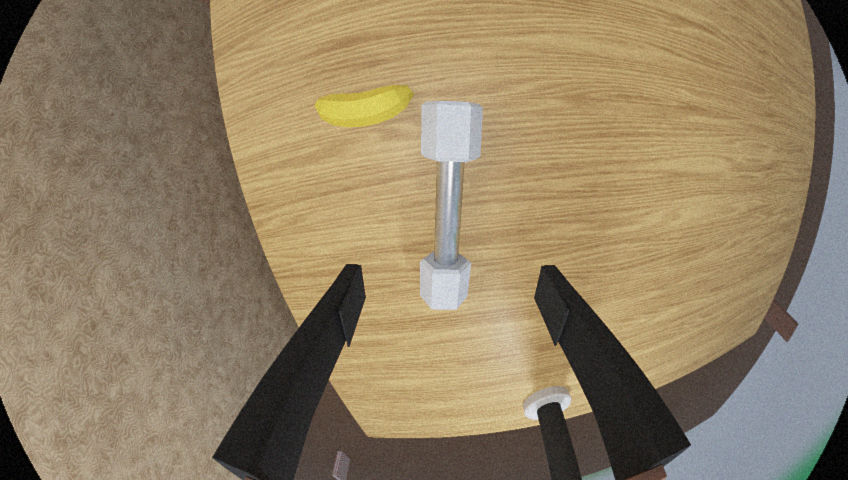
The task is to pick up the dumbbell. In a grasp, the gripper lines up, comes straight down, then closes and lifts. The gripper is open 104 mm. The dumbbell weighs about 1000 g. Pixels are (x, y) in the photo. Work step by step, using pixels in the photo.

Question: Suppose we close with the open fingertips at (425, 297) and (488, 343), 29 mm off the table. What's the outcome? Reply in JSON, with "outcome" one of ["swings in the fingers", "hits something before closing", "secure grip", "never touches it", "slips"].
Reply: Way in: a finger hits the dumbbell at (432, 300).
Answer: {"outcome": "hits something before closing"}
